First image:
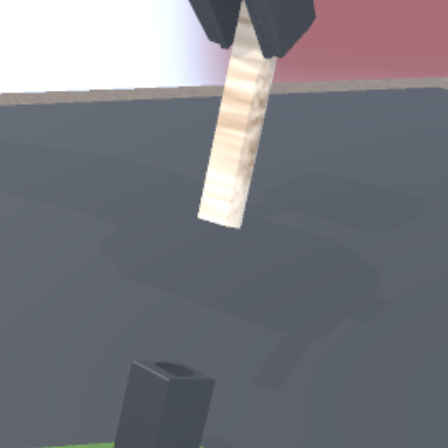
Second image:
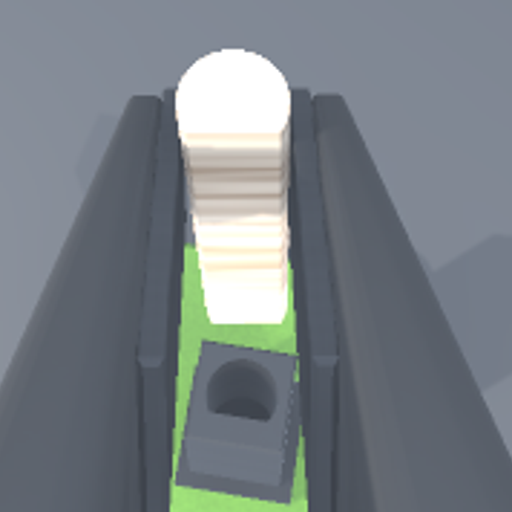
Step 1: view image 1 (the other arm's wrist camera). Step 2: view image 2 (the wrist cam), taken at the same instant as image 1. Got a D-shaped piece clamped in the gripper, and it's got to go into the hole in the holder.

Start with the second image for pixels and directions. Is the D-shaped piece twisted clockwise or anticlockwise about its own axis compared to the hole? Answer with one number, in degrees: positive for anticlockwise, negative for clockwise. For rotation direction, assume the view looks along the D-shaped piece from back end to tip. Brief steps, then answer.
Across its tip, its midline runs from (206, 300) to (287, 299)
Matched to the hole, that would run from (206, 293) to (287, 306)
So it's rolled about 10° anticlockwise
=> 10

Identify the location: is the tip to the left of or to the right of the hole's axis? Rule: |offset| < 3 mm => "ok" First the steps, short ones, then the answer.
Tip at (246, 299), hole at (241, 395)
Gap along the axis ≈ 34.7 mm
Pushed straight in, it lands at (245, 371)
Its miss has a component of 4.0 px to the right
Scale that way ≈ 7.23 px/mm
Offset = 4.0 / 7.23 = 0.6 mm
=> ok

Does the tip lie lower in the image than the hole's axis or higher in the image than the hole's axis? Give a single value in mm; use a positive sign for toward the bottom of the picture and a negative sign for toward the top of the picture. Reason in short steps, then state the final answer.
Tip at (246, 299), hole at (241, 395)
Gap along the axis ≈ 34.7 mm
Pushed straight in, it lands at (245, 371)
Its miss has a component of 24.6 px toward the top of the picture
Scale that way ≈ 7.36 px/mm
Offset = 24.6 / 7.36 = 3.3 mm
=> -3.3
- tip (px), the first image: (219, 222)
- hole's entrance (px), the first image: (174, 369)
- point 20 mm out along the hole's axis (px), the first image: (193, 285)
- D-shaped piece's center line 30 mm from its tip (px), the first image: (247, 86)
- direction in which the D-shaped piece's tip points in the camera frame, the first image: [-0.24, 0.95, 0.21]
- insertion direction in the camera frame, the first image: [-0.26, 0.94, 0.22]
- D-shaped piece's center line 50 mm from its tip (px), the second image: (235, 139)
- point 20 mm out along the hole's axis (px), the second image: (242, 359)
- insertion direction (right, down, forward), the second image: [-0.01, 0.48, 0.88]
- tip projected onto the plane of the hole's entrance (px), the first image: (185, 369)
